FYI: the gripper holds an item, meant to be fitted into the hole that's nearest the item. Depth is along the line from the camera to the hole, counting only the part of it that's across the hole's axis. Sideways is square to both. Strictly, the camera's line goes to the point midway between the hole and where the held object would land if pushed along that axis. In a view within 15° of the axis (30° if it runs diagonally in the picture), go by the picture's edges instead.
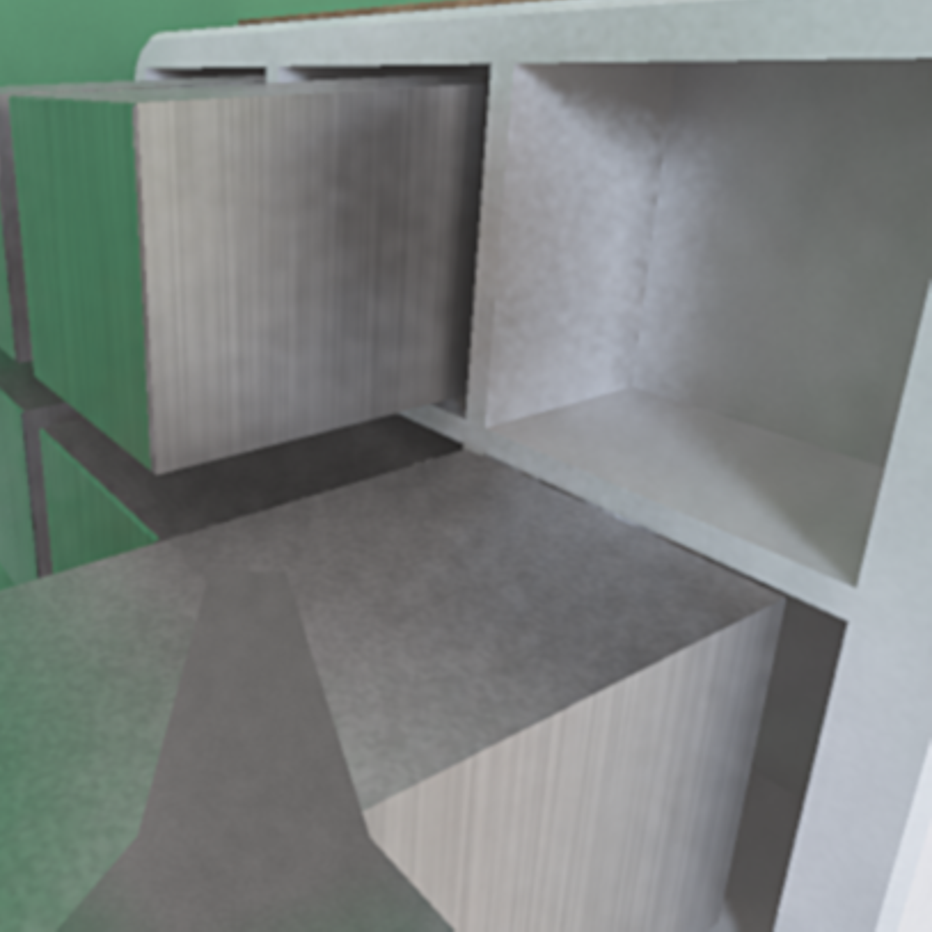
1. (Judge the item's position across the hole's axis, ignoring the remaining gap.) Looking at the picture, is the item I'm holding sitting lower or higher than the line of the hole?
higher
